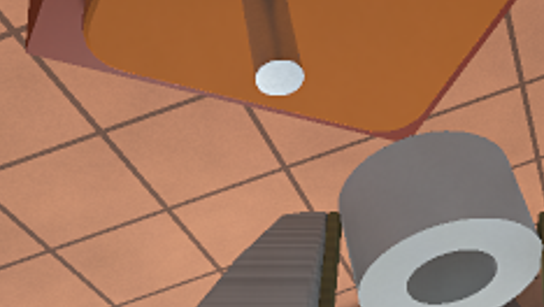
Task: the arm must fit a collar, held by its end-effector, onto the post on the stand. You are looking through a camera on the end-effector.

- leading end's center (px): (425, 191)
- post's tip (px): (279, 78)
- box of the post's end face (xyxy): [255, 59, 304, 95]
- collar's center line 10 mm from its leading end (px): (440, 240)
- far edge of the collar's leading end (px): (433, 240)
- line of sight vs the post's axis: 43.2 deg
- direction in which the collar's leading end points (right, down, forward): [-0.25, -0.75, 0.61]
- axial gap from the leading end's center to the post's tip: 30 mm
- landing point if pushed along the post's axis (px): (385, 64)

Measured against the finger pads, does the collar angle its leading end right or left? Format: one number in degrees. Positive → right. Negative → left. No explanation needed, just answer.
-14.4

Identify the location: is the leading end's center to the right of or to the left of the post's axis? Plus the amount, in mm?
19 mm right

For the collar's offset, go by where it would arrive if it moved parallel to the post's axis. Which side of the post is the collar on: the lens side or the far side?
the far side

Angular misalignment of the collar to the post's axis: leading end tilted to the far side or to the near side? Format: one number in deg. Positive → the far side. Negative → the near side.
-0.1
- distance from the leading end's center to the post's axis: 19 mm
